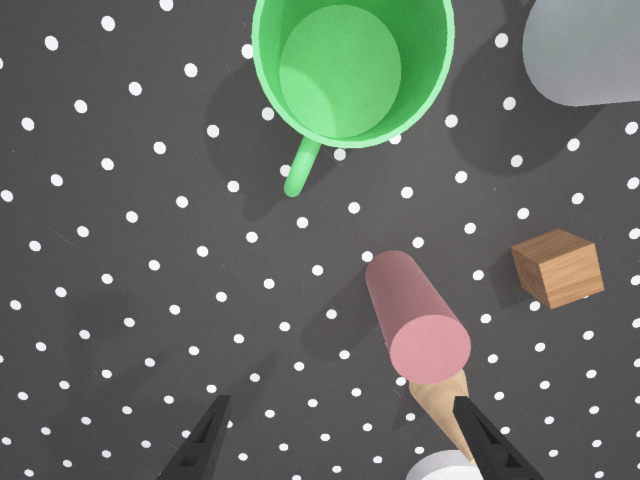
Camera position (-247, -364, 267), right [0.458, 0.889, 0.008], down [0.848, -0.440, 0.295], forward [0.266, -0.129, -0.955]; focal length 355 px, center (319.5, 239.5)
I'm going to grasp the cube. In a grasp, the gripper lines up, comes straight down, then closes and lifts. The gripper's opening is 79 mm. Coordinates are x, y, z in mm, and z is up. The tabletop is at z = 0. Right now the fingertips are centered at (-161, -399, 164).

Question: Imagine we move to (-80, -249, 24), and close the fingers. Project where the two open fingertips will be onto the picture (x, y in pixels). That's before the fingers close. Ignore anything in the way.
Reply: (506, 266) and (613, 266)

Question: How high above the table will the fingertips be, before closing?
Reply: 24 mm

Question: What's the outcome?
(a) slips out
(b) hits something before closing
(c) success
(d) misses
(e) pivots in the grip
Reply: c

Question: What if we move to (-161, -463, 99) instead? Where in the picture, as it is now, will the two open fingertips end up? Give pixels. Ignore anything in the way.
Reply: (159, 360) and (302, 361)

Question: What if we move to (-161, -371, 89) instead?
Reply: (306, 283) and (451, 284)

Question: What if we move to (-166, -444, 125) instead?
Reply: (163, 371) and (331, 372)

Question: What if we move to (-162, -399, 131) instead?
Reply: (247, 347) and (425, 348)
